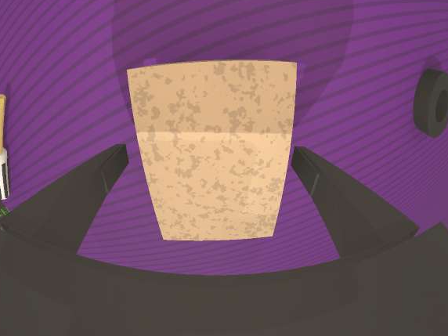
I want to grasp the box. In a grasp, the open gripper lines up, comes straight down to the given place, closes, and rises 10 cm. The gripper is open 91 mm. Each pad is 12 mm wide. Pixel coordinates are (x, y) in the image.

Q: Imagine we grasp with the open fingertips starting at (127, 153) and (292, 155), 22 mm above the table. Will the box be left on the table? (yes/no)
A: no
